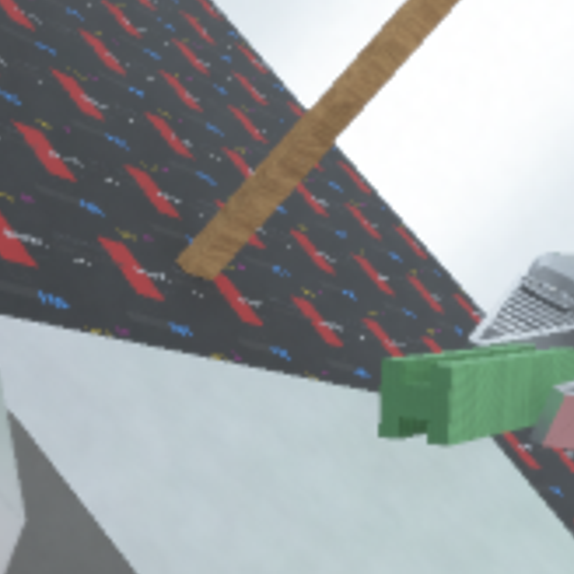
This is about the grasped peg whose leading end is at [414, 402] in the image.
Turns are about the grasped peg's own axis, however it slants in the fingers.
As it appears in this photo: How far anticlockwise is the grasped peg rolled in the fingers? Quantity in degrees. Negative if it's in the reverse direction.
+22.6
